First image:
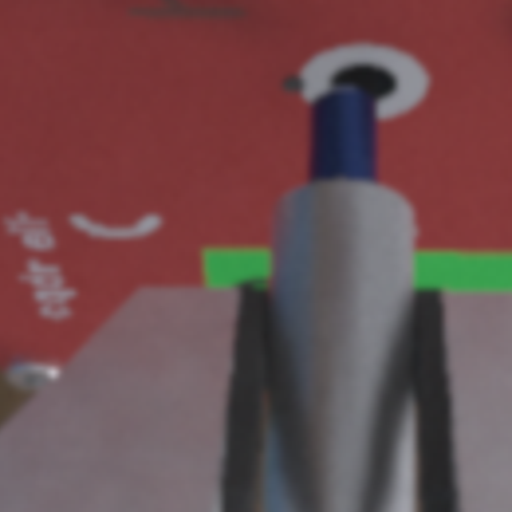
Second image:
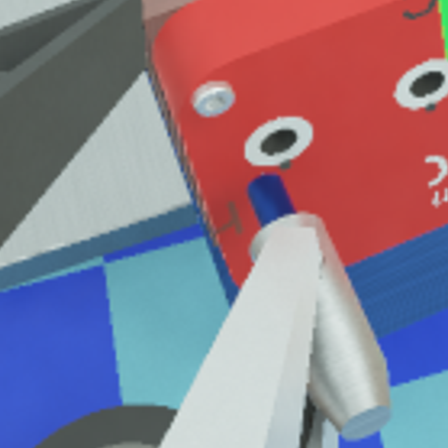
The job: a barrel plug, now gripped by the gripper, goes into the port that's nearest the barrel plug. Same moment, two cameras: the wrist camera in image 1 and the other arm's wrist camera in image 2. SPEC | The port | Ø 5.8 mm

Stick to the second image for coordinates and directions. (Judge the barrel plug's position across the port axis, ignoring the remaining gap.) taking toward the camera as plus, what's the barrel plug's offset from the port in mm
-1 mm

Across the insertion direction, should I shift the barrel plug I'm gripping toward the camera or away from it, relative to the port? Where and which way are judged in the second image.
I should shift it toward the camera.

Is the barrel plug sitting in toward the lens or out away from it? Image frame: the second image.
out

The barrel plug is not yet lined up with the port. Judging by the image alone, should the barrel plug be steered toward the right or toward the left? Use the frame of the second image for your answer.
Toward the right

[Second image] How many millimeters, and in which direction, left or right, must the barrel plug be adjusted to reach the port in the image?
4 mm, right
